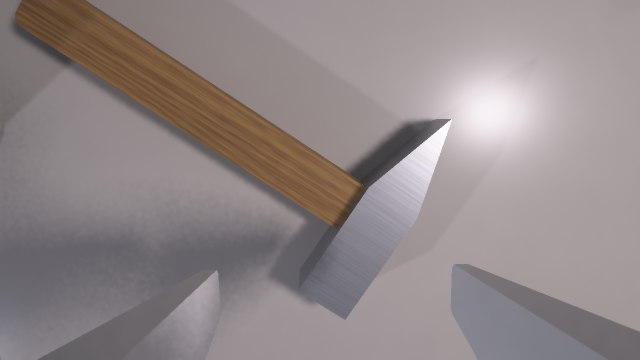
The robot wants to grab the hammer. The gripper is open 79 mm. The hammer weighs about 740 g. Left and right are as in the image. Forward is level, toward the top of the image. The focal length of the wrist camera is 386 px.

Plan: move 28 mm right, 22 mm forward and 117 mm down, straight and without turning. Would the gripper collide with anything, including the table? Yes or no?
Yes
